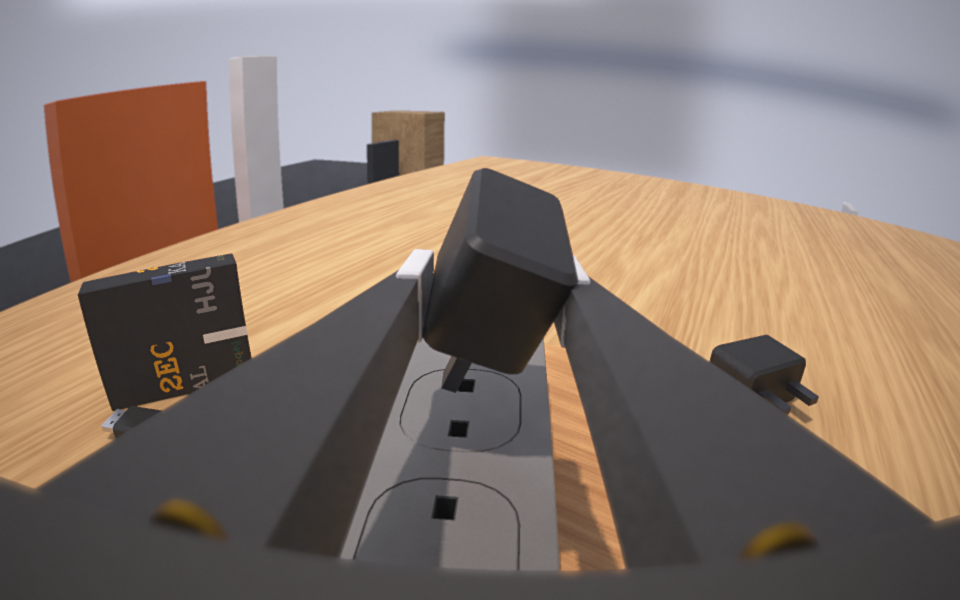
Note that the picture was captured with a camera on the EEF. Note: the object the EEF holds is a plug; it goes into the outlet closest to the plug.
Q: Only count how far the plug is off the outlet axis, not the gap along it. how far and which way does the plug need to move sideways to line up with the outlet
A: 3 mm right

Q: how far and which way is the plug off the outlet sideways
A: 3 mm left

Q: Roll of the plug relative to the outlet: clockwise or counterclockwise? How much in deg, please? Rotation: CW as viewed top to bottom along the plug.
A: 4.4° counterclockwise

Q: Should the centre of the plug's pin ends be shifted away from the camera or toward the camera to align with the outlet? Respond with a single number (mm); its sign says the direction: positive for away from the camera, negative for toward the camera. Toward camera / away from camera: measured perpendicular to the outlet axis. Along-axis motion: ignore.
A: -3

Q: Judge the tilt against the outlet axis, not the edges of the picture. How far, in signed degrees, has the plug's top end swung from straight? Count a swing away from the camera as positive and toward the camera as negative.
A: -13.3°

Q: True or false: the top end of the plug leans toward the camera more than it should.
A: True
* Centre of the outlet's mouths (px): (462, 405)
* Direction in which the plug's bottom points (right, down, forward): [-0.38, 0.75, 0.54]

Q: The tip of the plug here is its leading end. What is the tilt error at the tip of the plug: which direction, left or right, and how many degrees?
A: Left, 20.4°

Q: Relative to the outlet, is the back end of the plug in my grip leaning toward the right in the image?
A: Yes
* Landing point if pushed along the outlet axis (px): (451, 399)
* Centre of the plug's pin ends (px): (451, 356)
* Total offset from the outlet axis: 4 mm
